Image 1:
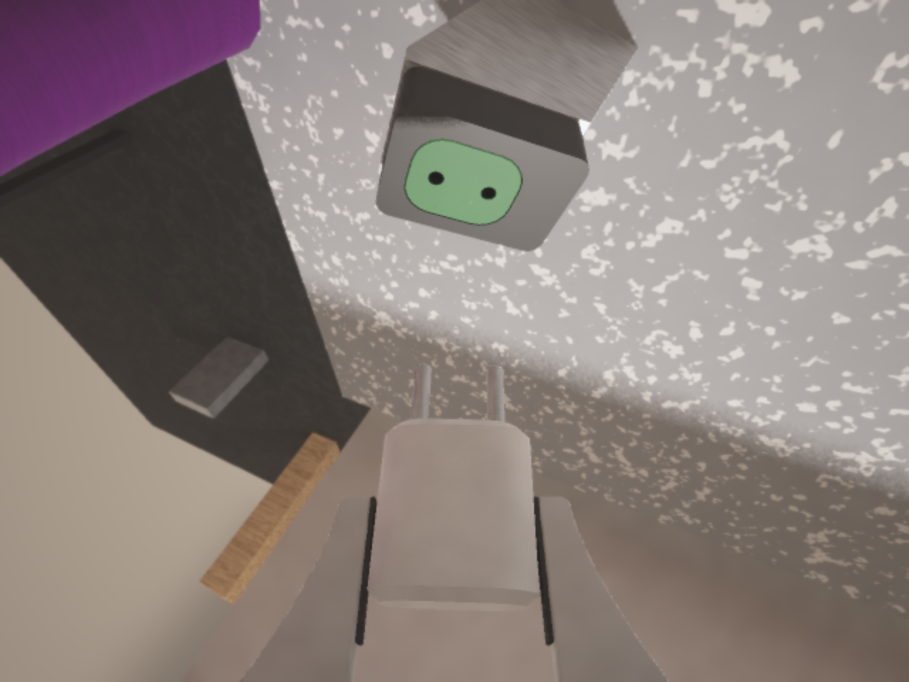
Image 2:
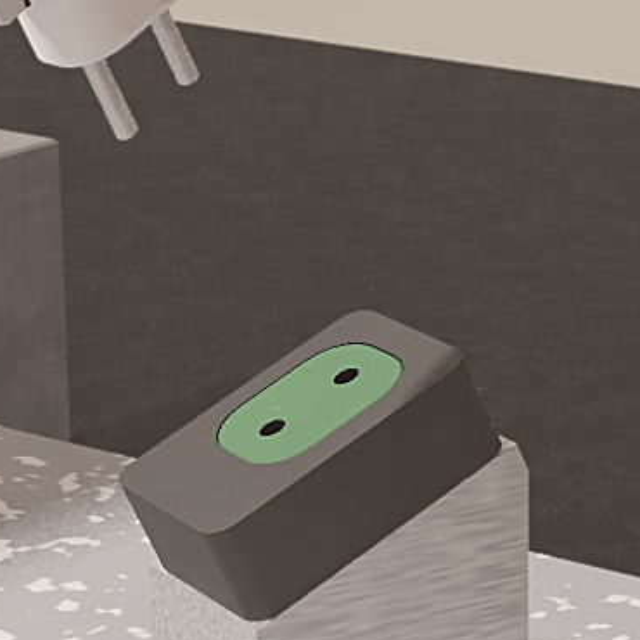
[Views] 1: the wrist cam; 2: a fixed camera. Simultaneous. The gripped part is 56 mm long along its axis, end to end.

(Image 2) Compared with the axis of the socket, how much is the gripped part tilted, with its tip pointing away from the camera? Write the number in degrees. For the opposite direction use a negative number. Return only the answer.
0
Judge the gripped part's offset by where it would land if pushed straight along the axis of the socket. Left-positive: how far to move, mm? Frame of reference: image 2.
-2 mm
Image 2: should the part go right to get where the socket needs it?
yes
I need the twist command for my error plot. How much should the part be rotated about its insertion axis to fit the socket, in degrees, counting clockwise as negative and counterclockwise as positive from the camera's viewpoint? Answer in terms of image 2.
-18°
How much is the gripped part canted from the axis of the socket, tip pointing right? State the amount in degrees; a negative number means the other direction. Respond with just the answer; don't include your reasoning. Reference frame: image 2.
0
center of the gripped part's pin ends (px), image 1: (459, 367)
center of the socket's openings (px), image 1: (462, 186)
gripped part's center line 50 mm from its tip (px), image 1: (453, 574)
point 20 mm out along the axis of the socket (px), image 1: (461, 227)
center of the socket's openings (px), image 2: (309, 401)
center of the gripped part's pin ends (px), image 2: (159, 107)
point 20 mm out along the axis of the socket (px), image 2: (271, 321)
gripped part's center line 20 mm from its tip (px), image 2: (116, 18)
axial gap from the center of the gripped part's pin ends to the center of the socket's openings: 71 mm
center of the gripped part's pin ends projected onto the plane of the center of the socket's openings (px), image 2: (300, 402)
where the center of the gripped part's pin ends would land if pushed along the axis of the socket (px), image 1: (463, 191)
